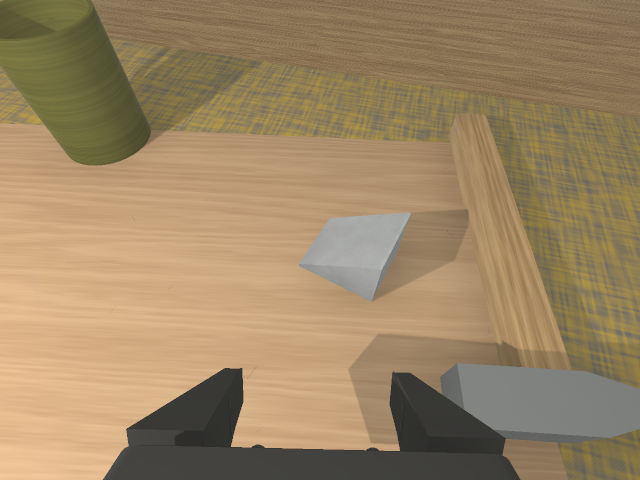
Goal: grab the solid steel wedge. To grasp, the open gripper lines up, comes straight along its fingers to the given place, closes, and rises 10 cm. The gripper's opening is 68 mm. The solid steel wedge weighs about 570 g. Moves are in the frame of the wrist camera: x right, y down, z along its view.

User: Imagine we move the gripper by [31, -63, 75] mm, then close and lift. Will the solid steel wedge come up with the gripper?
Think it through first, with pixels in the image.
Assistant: Open fingertips: [313, 245] and [414, 247]
Their height above the table: 31 mm
Way in: clear.
The fingers overlap it by 29 mm from their tips.
They meet a corner or a slope.
That's too steep for friction to hold.
Answer: No.
